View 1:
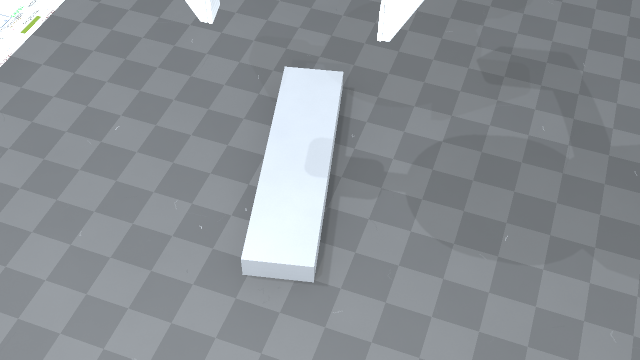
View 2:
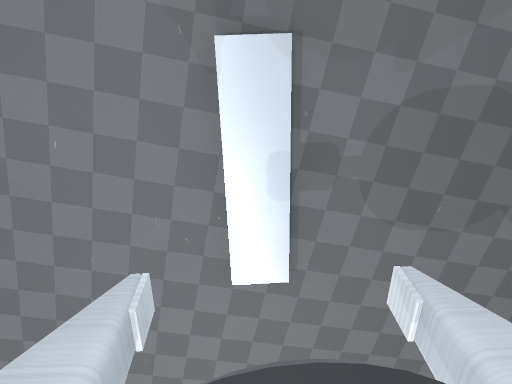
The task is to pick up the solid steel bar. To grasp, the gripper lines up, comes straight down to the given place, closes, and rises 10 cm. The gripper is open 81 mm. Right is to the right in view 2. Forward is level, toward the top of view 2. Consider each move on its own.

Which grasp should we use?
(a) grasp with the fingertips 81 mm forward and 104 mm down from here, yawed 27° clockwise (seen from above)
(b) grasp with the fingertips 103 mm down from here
(b)

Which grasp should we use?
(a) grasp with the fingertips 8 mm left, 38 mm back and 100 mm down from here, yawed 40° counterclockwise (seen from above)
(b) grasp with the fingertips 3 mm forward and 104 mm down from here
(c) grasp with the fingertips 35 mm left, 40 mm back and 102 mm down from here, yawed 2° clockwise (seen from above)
(b)

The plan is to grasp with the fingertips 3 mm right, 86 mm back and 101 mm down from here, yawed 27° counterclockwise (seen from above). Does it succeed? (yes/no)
no

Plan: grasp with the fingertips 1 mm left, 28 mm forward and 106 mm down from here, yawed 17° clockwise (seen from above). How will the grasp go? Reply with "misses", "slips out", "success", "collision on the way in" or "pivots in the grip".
pivots in the grip

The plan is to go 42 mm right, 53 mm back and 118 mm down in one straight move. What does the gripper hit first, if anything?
The solid steel bar

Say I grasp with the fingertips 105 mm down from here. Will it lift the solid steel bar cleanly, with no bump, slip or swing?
Yes

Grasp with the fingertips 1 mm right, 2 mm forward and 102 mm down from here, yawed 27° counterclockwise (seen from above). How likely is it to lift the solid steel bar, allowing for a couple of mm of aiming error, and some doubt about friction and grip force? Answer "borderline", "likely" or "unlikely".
borderline

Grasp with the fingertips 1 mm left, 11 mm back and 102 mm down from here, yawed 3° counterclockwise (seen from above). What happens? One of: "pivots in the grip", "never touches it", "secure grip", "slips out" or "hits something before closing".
secure grip
